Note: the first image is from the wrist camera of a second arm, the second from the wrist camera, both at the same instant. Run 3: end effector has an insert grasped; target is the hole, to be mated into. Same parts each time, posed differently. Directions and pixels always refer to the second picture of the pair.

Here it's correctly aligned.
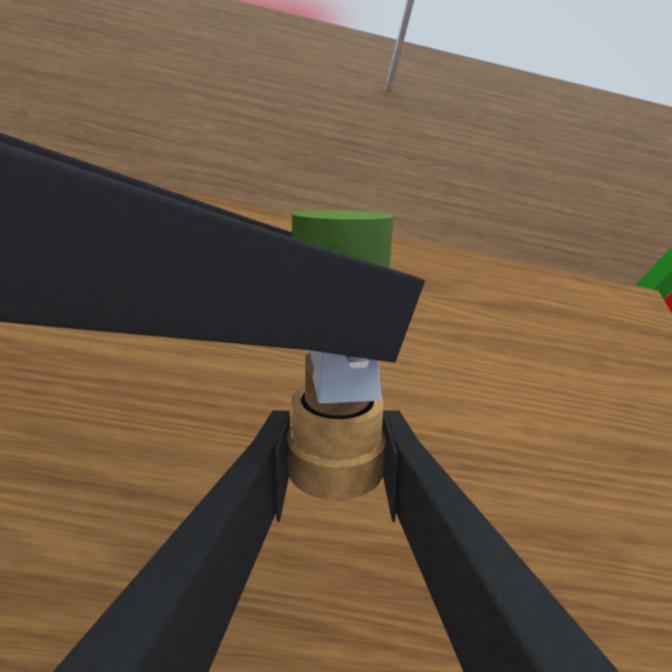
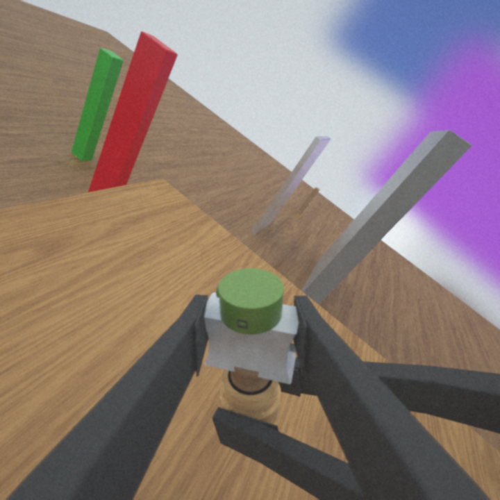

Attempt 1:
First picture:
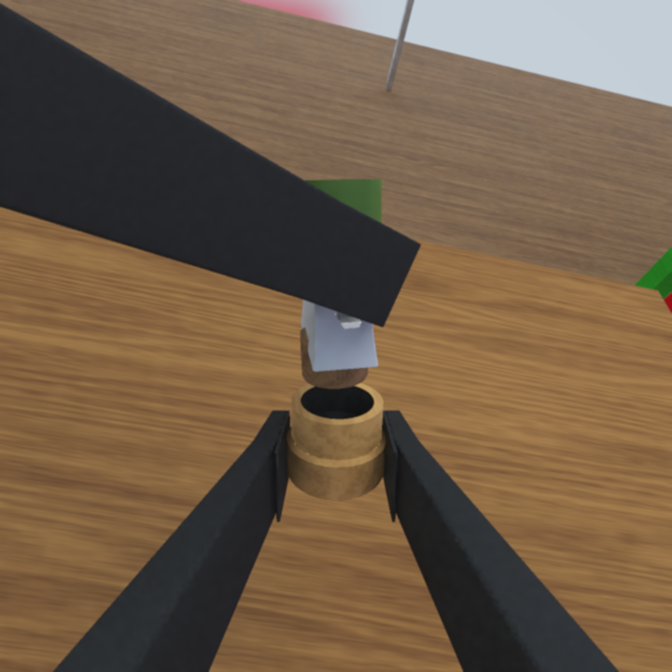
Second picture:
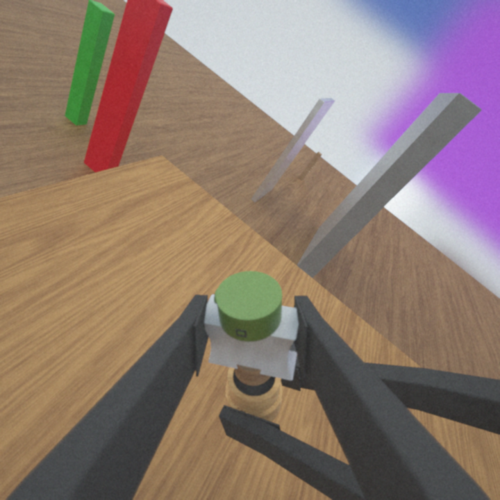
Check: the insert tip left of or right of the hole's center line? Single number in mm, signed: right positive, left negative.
-0.2

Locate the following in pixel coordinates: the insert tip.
[253, 367]

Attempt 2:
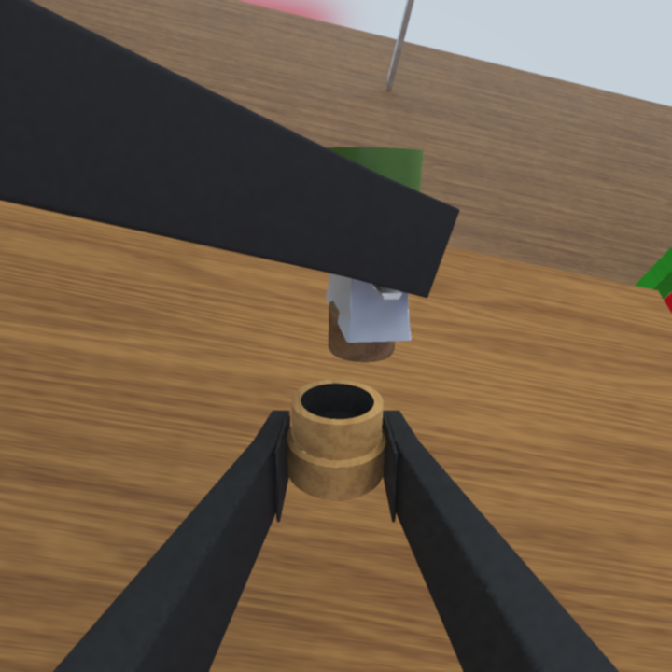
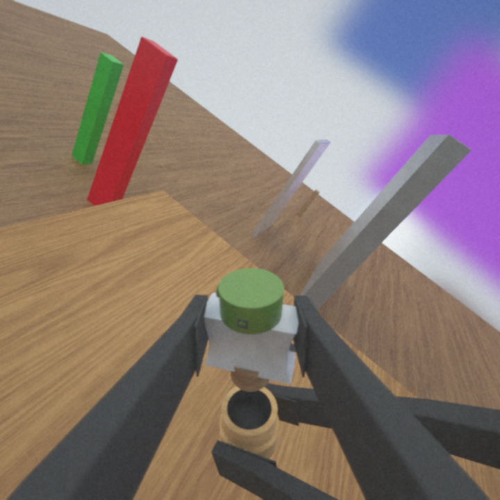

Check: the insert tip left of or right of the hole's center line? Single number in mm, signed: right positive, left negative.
0.5

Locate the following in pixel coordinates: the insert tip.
[250, 374]
